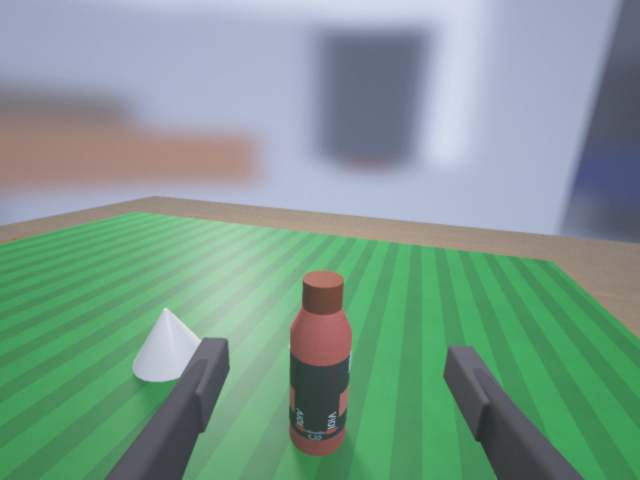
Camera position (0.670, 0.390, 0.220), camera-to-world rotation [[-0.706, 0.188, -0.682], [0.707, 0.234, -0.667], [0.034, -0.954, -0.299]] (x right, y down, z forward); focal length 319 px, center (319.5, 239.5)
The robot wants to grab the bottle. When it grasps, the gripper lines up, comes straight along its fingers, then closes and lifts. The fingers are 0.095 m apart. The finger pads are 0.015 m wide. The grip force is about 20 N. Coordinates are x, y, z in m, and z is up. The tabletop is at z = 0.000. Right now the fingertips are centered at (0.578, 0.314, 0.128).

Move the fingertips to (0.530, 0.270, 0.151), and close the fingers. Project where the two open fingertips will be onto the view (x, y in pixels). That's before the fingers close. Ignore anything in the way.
(261, 255) and (416, 261)

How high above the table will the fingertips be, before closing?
0.151 m

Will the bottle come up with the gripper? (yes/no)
no

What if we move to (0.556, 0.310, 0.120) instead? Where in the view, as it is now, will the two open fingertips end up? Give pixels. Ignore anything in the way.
(266, 345) and (454, 351)

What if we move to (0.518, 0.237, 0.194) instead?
(246, 177) and (388, 182)
